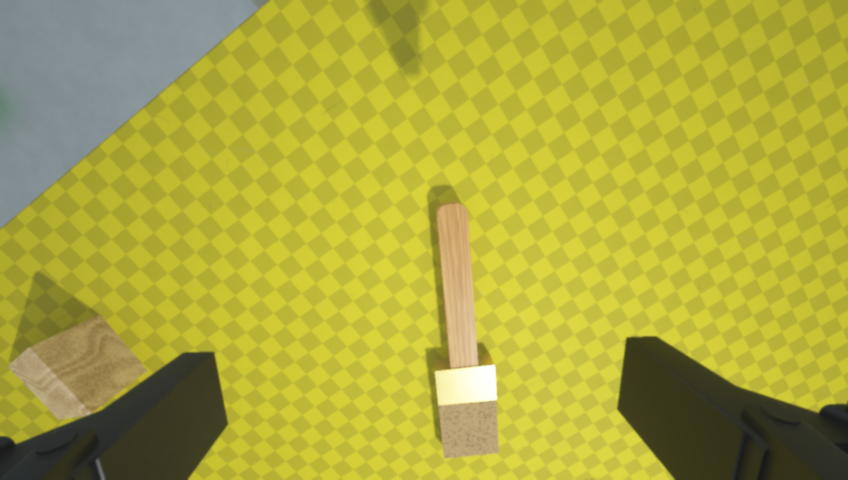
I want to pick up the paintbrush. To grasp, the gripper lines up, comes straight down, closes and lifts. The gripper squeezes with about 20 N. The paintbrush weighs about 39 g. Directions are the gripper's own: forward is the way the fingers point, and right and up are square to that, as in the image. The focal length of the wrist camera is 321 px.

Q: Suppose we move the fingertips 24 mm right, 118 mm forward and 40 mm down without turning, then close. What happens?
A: It's held firmly, and lifts cleanly.

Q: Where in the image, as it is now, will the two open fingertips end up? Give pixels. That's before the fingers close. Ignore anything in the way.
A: (376, 318) and (538, 313)

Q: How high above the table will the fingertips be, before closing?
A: 5 mm
